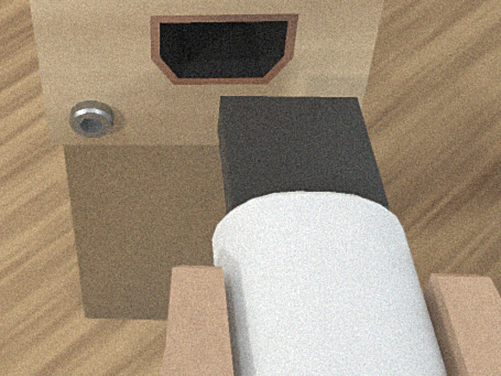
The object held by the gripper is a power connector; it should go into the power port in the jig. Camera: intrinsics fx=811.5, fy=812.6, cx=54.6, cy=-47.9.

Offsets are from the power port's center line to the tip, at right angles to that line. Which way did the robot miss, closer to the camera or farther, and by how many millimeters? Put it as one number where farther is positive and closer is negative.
+2 mm
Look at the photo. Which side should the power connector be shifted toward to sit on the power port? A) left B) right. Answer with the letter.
A
